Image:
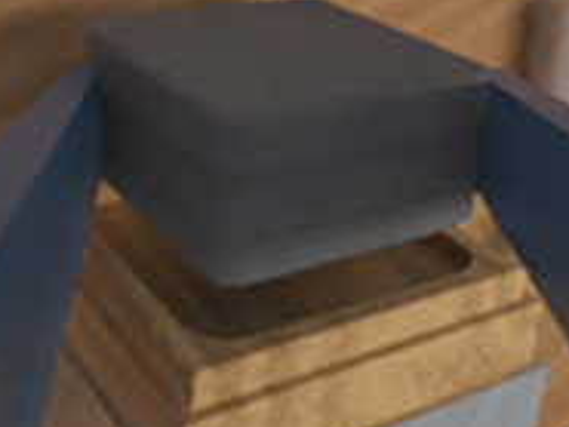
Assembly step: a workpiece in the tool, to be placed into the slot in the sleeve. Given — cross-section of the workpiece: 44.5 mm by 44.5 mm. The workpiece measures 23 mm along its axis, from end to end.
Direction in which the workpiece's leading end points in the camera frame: [-0.04, 0.94, 0.33]
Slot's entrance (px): (262, 225)
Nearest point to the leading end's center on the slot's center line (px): (265, 183)
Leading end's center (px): (269, 189)
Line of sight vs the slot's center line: 62°
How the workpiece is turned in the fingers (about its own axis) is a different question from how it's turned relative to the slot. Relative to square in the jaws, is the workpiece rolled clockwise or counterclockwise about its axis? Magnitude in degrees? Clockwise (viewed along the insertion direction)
Counterclockwise, 30°
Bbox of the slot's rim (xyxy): [57, 142, 491, 351]
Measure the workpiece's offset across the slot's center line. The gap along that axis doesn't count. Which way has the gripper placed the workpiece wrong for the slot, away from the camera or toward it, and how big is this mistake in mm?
Toward the camera, 1.8 mm.
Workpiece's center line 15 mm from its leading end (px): (276, 96)
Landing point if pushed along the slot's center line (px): (266, 230)
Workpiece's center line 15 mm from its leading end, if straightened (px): (276, 96)
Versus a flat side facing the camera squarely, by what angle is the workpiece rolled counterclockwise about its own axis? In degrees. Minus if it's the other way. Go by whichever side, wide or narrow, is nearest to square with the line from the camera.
35
